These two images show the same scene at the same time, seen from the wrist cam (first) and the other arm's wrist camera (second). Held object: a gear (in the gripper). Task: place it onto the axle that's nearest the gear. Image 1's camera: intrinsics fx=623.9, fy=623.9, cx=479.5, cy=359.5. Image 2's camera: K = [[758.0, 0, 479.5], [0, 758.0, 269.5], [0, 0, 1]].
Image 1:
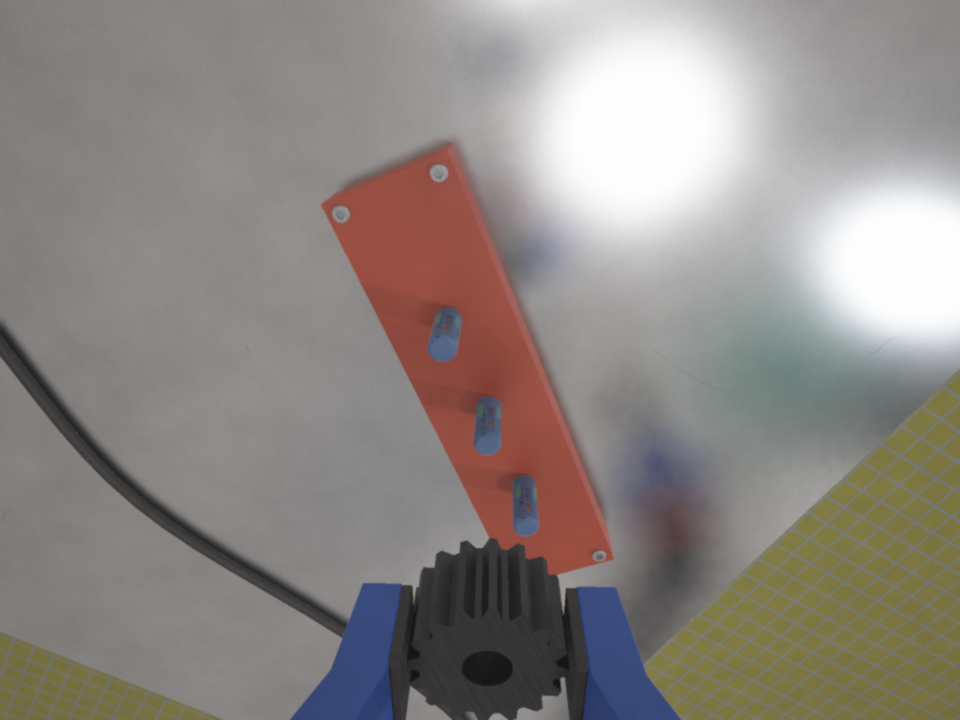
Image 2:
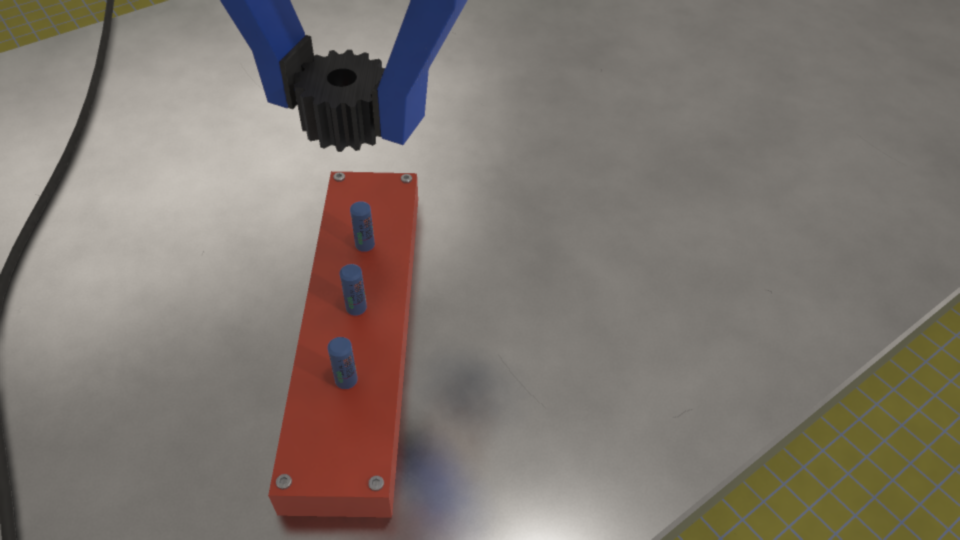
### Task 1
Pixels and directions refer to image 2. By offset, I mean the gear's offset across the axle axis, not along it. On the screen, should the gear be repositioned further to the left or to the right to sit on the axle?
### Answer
It should be repositioned further to the left.
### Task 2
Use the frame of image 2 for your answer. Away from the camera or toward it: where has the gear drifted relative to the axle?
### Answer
Away from it
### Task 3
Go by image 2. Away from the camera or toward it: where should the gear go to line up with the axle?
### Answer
Toward it
